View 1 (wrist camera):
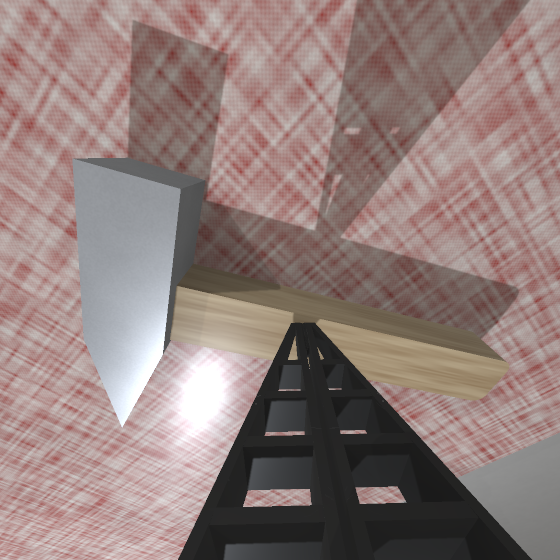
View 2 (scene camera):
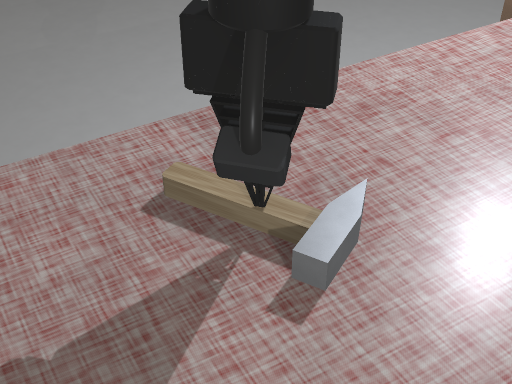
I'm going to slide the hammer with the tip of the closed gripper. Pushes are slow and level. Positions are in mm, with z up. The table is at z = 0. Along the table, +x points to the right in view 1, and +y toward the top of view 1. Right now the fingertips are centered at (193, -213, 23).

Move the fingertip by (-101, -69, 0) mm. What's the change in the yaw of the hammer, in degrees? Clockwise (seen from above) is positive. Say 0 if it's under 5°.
0
